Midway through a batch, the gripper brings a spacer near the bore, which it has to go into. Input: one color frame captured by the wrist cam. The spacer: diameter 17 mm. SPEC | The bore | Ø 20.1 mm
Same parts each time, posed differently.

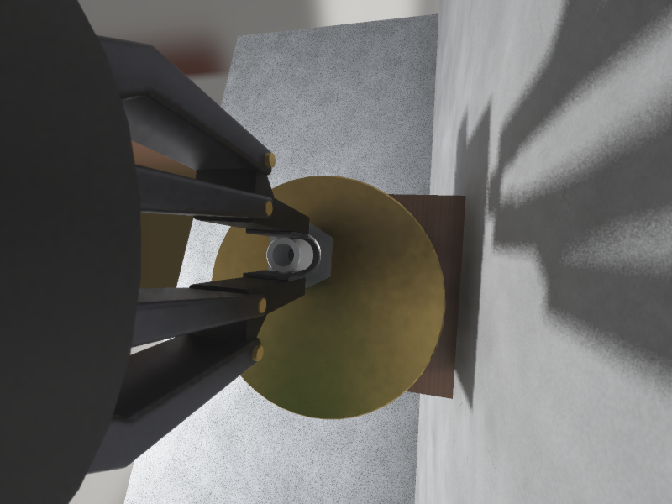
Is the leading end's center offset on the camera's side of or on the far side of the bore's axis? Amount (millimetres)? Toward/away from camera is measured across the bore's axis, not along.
0 mm
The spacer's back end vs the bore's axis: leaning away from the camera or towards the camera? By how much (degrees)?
0°
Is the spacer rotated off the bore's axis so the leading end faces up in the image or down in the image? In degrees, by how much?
0°
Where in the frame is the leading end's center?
(297, 255)
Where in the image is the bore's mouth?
(299, 255)
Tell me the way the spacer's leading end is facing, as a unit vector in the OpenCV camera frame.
[0.23, 0.01, 0.97]

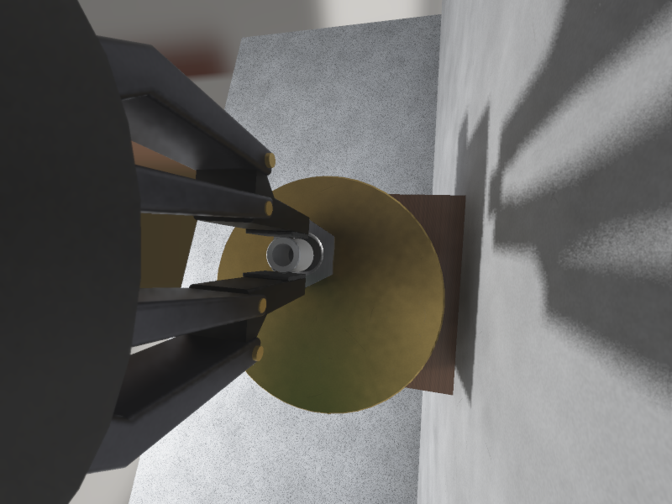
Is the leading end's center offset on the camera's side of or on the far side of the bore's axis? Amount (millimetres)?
0 mm
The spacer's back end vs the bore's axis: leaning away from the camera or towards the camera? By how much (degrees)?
0°
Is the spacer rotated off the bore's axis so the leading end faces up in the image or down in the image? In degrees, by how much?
0°
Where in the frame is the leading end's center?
(298, 255)
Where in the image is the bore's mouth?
(302, 253)
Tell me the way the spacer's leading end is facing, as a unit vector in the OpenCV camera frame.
[0.25, 0.01, 0.97]

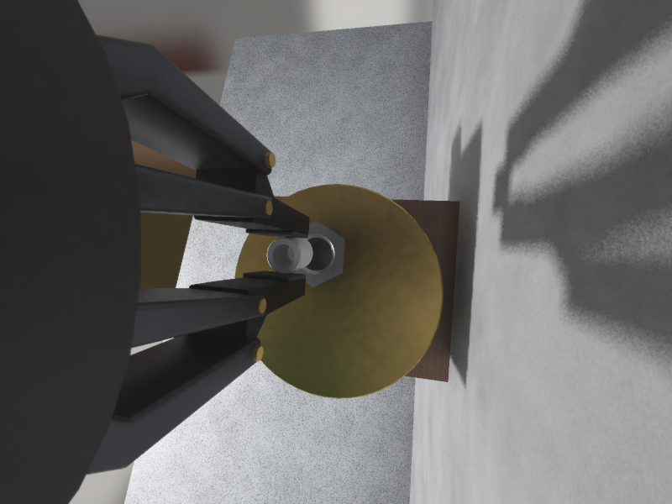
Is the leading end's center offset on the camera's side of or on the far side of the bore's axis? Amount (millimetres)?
Far side, 3 mm
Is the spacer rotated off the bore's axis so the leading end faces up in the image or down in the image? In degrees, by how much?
Up, 5°
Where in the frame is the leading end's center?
(297, 252)
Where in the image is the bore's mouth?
(315, 254)
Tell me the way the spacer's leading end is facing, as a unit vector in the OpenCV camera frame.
[0.21, -0.08, 0.98]

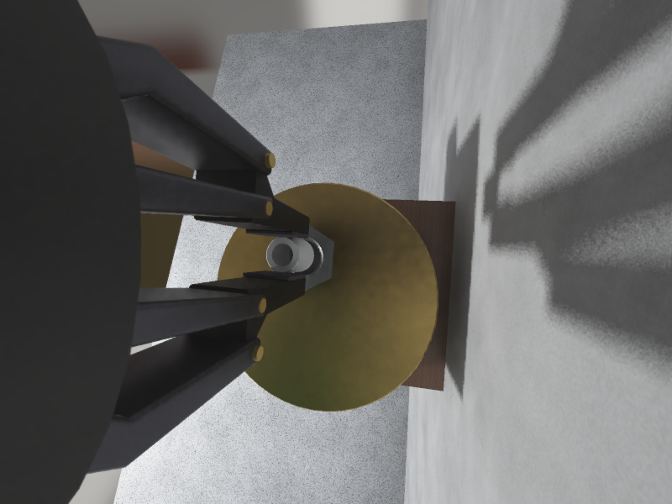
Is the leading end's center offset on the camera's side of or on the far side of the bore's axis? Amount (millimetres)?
Camera's side, 2 mm
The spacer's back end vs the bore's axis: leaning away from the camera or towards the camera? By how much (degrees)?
Away, 5°
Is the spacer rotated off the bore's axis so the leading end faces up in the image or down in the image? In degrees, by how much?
Down, 1°
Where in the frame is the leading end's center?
(298, 255)
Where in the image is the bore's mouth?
(302, 257)
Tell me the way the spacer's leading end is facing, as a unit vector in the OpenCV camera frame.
[0.27, 0.02, 0.96]

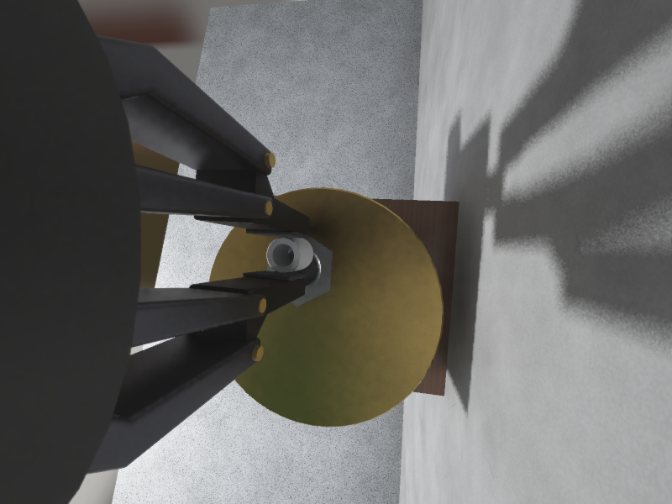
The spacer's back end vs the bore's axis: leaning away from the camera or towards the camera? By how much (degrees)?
Away, 3°
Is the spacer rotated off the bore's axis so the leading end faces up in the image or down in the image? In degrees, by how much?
Down, 1°
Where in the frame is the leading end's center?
(297, 253)
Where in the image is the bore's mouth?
(298, 268)
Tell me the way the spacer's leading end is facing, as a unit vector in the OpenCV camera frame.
[0.23, -0.04, 0.97]

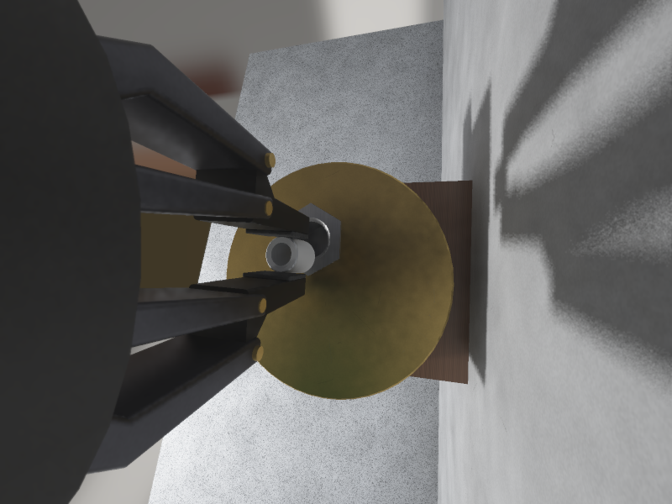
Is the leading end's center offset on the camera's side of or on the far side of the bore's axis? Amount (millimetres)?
0 mm
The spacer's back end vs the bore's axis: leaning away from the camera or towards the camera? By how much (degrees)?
Away, 4°
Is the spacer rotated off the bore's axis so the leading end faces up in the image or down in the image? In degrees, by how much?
Down, 2°
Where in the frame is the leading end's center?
(299, 256)
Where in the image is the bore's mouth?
(309, 239)
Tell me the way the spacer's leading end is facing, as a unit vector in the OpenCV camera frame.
[0.34, 0.08, 0.94]

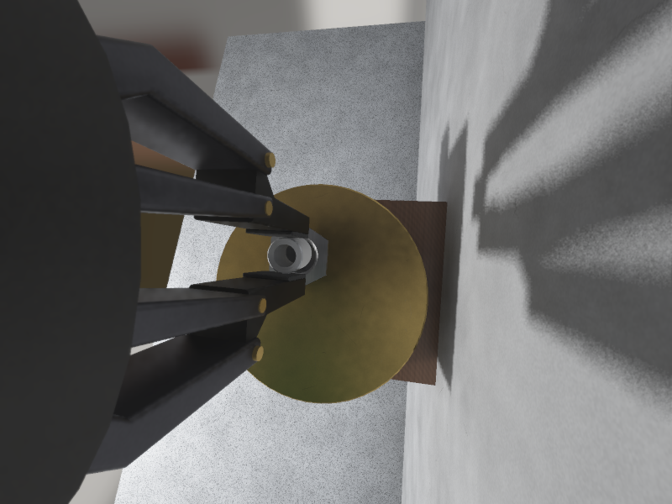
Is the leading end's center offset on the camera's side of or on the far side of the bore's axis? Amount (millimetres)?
Camera's side, 5 mm
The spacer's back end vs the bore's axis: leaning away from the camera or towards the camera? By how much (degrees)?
Towards, 3°
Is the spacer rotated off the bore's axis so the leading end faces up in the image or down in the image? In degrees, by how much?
Up, 5°
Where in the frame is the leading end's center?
(295, 252)
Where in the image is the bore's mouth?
(297, 255)
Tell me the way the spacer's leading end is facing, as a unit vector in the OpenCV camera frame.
[0.14, -0.07, 0.99]

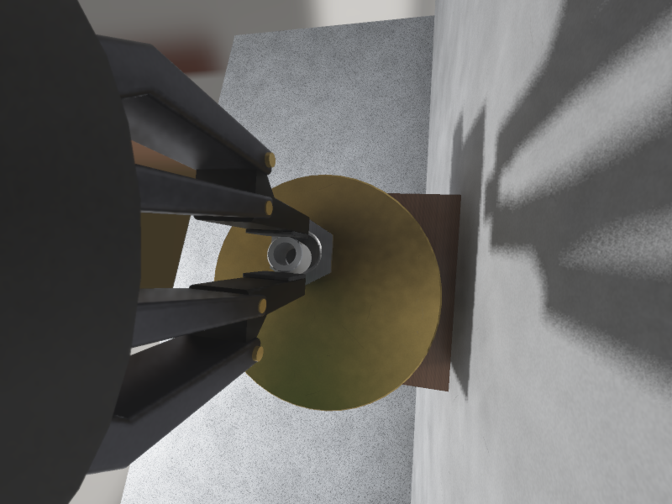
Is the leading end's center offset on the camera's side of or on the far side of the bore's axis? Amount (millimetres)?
0 mm
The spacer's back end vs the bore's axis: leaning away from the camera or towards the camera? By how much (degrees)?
Towards, 5°
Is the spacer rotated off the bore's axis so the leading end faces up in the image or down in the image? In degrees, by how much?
Down, 7°
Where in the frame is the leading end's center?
(295, 258)
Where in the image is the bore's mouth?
(300, 251)
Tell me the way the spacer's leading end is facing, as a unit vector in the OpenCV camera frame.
[0.13, 0.13, 0.98]
